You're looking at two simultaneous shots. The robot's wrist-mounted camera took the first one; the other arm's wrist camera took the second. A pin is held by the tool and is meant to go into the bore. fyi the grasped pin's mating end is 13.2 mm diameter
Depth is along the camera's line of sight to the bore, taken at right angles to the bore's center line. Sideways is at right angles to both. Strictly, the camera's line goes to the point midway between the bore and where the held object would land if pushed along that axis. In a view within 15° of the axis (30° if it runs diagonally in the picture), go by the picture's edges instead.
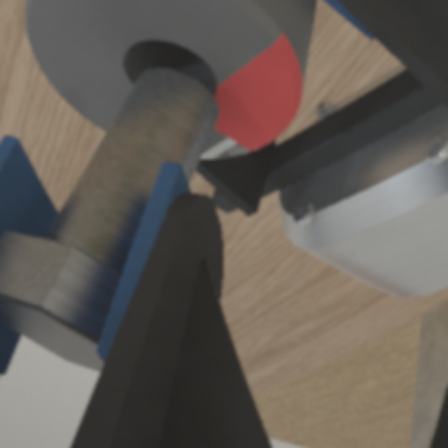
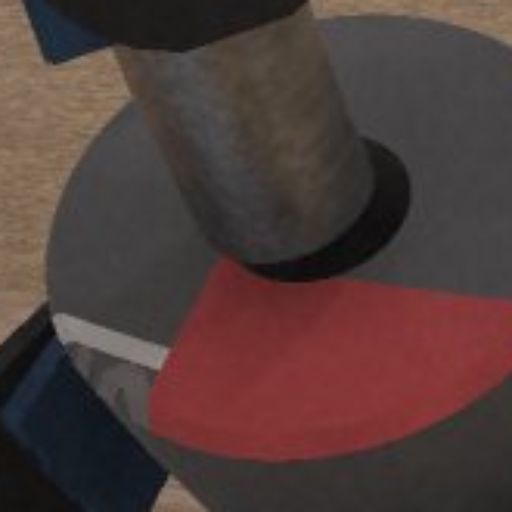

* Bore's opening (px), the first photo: [169, 75]
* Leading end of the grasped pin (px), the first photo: [179, 96]
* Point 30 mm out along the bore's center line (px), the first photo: [108, 242]
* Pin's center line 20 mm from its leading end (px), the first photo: [125, 200]
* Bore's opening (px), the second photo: [312, 202]
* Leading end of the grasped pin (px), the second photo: [288, 205]
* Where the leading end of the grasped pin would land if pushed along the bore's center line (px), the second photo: [300, 228]
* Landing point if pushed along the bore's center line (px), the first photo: [183, 85]

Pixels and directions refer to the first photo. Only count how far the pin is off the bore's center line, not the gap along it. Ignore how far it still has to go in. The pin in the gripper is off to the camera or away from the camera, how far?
Away from the camera, 0.9 mm.

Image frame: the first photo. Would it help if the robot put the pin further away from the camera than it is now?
No

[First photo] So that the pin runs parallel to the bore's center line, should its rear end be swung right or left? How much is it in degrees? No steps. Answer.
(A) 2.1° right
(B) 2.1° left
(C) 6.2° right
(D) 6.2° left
C

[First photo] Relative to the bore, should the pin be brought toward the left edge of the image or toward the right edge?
It should be brought toward the left edge.

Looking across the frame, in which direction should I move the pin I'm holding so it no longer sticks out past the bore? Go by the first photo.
To the left.
